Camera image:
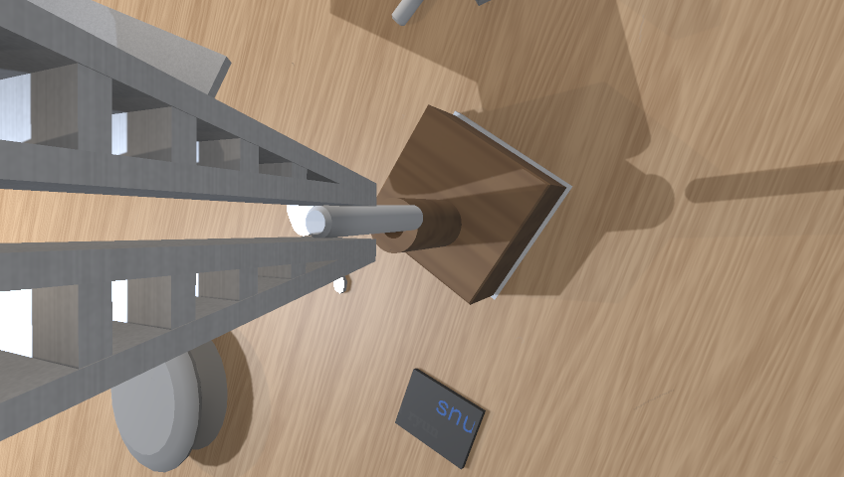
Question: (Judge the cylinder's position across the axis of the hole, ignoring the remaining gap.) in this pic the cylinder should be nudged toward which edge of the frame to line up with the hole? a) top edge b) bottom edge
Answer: b
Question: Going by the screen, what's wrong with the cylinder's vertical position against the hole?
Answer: It's high
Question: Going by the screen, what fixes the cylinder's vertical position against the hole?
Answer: Bring it lower
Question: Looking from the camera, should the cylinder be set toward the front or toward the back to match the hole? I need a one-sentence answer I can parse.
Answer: It should be set toward the back.
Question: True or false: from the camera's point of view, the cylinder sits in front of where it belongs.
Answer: True
